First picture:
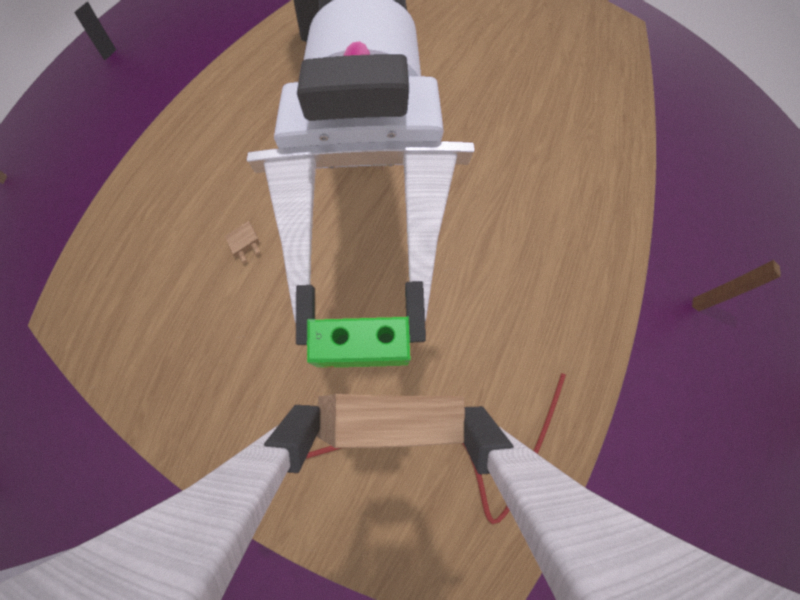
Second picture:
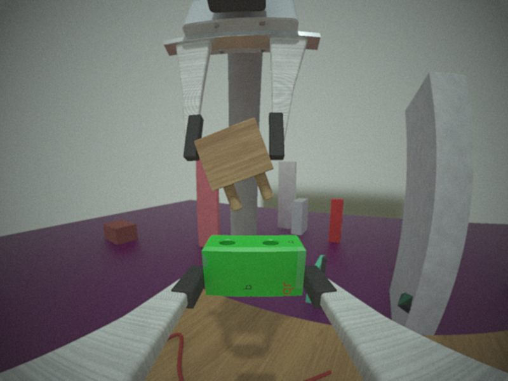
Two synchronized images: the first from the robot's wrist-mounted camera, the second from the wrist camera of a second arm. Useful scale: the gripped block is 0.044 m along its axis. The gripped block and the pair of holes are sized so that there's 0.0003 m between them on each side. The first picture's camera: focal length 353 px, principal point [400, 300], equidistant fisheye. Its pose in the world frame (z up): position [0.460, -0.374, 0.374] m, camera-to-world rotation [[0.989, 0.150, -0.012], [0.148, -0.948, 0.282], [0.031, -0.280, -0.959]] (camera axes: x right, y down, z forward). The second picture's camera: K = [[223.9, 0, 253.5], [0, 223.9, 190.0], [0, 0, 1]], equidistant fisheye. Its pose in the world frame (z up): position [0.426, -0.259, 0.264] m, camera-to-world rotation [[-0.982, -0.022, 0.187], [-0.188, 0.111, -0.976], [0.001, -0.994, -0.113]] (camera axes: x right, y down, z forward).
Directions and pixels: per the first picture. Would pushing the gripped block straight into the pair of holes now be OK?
No. Tilt the gripped block's upper end 20 degrees left, pivoting on its tip. Roll it 3 degrees counterclockwise, as seen from its upper end. Move the gripped block 32.7 mm up in the image. Then push it straight in.
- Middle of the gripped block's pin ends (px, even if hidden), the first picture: [358, 416]
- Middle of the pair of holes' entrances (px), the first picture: [362, 335]
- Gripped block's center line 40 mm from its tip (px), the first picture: [398, 420]
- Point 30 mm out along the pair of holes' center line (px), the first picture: [356, 318]
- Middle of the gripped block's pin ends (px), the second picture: [252, 204]
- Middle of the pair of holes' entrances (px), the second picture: [248, 242]
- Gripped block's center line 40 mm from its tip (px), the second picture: [228, 137]
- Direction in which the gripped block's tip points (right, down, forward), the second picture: [0.34, 0.93, 0.11]
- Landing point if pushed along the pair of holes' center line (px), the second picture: [252, 222]
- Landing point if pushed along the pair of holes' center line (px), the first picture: [360, 415]
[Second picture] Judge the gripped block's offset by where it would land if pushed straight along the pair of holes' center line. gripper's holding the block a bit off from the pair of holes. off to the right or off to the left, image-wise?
to the right
